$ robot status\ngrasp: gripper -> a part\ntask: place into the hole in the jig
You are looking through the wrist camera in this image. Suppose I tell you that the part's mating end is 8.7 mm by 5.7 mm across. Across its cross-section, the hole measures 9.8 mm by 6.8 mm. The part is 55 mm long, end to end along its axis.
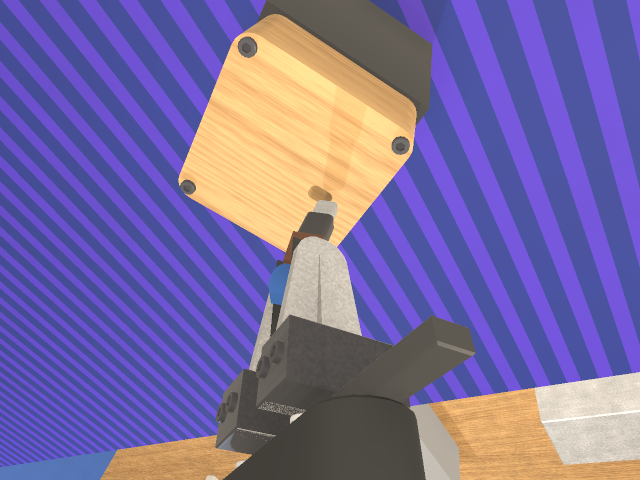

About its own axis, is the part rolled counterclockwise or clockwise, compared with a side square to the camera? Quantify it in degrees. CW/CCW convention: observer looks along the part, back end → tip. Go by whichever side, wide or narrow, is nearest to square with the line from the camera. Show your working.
Across its tip, its midline runs from [317, 205] to [337, 207]
Square to the camera, that would run from [318, 202] to [336, 210]
So it's rolled about 22° counterclockwise
=> counterclockwise, 22°
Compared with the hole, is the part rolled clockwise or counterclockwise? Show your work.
Across its tip, its midline runs from [317, 205] to [337, 207]
Matched to the hole, that would run from [319, 200] to [336, 211]
So it's rolled about 31° counterclockwise
=> counterclockwise
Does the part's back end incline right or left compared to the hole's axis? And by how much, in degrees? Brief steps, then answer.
Tip at [327, 206]
20 mm back along its center line: [314, 234]
If it were straight, that would be at [317, 235]
The difference has a component of 3.0 px left
At about 2.68 px/mm, that's 3.0 / 2.68 = 1.1 mm
Its back end leans asin(1.1 / 20) = 3° that way, so its tip points right
=> left, 3°
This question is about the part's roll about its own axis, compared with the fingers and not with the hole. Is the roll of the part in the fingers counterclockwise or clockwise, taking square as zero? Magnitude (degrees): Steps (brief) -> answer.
Across its tip, its midline runs from [317, 205] to [337, 207]
Square in the fingers, that would run from [319, 200] to [336, 211]
So it's rolled about 31° counterclockwise
=> counterclockwise, 31°
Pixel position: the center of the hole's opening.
[319, 195]
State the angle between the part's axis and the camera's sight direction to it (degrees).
36°
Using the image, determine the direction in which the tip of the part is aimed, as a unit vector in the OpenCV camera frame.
[0.26, -0.59, 0.77]
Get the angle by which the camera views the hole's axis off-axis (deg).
34°
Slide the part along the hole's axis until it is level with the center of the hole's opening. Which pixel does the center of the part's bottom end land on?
[329, 201]
